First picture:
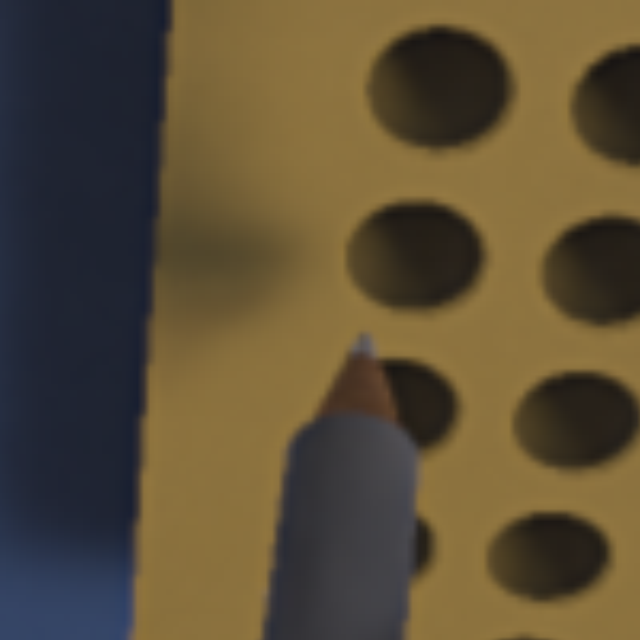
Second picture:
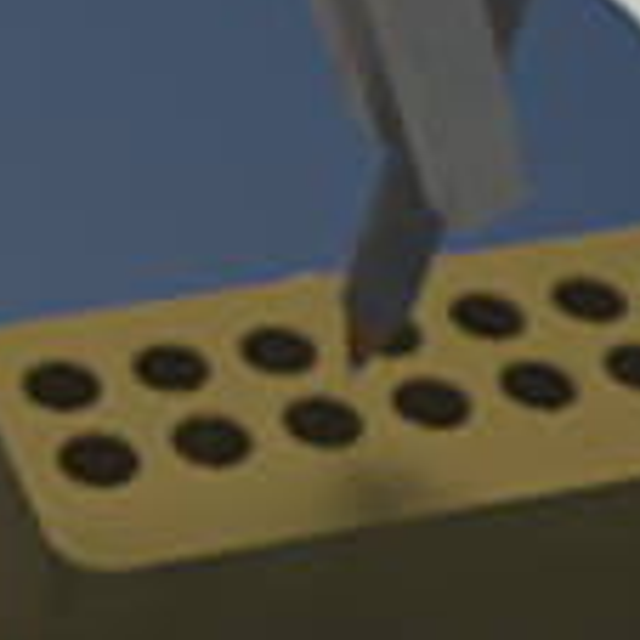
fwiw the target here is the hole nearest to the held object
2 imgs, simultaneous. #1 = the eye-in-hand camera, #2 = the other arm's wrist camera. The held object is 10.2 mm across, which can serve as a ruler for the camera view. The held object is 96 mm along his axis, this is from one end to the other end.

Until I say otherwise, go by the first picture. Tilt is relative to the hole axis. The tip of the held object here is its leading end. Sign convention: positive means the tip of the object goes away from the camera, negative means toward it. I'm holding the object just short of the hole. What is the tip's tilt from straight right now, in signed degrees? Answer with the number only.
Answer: -5
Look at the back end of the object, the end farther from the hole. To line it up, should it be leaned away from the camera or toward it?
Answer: Toward it
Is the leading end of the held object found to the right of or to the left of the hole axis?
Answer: Left
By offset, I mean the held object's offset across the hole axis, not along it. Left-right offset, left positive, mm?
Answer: 4.3 mm
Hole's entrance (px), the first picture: [413, 260]
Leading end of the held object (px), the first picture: [364, 337]
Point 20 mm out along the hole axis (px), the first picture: [423, 411]
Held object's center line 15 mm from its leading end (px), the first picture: [351, 471]
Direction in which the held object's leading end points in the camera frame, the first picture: [0.08, -0.63, 0.77]
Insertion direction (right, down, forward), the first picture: [0.00, -0.56, 0.83]
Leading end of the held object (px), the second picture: [349, 379]
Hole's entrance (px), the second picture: [323, 420]
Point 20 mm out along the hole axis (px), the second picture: [344, 307]
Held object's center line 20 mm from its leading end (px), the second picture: [389, 266]
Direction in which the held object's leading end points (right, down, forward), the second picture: [-0.12, 0.70, 0.71]
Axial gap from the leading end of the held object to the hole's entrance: 10.7 mm
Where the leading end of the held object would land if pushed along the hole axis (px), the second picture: [338, 439]
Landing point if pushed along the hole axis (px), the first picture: [362, 260]
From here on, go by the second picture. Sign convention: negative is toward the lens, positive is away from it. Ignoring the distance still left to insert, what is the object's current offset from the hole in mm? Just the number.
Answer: -3.6
